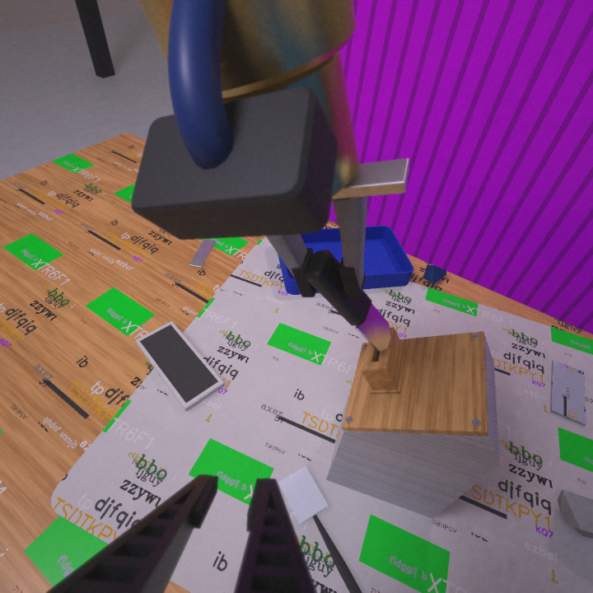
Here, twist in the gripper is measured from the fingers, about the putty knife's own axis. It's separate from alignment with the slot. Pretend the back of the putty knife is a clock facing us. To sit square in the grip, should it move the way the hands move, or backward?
It should move backward, 10°.
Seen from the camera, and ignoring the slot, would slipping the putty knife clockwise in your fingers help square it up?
No
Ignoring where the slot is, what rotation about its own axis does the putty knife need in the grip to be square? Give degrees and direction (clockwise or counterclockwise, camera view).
10° counterclockwise
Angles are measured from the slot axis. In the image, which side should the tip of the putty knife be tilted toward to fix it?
Left
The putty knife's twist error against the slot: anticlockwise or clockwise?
The twist error is clockwise.
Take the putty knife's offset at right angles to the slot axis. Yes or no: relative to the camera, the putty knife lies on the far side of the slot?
No
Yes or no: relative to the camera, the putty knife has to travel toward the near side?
No
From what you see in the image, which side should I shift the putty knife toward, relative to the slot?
The left
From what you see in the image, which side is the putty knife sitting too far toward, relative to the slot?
The right
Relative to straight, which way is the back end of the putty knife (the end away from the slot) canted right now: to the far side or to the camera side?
Camera side
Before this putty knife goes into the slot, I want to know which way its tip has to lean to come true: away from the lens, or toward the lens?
Toward the lens
